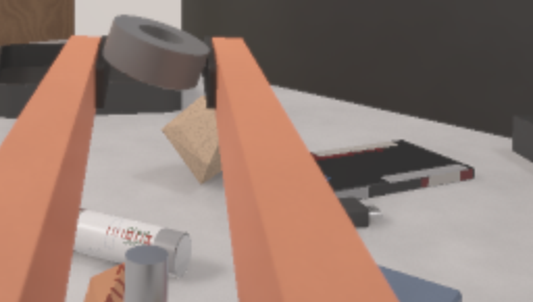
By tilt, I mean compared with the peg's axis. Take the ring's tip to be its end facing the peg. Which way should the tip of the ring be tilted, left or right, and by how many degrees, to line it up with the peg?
Right, 17.6 degrees
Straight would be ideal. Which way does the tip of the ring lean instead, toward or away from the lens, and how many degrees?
Away from the lens, 6.0°
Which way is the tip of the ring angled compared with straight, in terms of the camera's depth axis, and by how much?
Away from the camera, 6.0°
